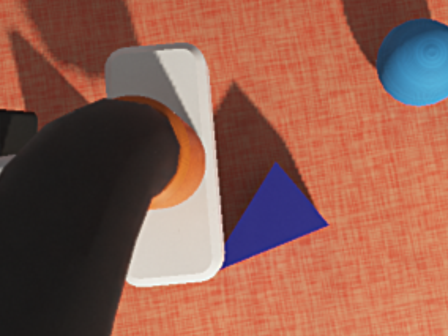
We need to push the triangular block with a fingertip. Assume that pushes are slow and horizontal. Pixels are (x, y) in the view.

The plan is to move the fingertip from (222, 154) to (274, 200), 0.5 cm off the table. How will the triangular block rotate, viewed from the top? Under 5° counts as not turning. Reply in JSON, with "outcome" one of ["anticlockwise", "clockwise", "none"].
{"outcome": "clockwise"}
